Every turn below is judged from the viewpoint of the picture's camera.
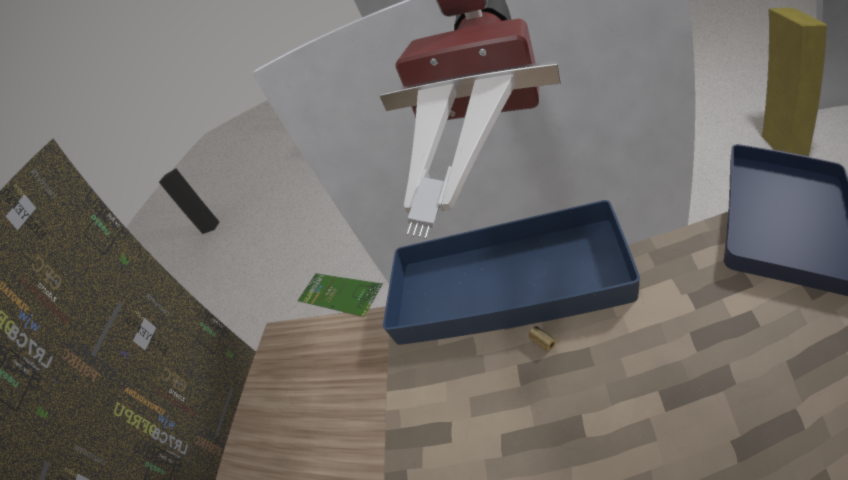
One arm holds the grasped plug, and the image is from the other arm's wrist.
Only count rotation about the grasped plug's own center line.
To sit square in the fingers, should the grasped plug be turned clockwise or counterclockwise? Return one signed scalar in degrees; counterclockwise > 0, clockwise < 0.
22

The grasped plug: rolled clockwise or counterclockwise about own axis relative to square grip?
clockwise
